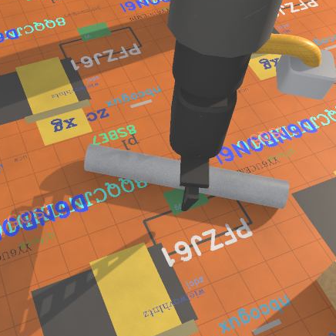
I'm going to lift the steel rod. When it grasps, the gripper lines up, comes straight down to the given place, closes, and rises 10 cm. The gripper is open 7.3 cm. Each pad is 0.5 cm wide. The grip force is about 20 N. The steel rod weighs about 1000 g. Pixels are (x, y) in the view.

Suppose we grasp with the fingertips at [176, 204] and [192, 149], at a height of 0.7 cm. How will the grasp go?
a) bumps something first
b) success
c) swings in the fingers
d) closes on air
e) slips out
b
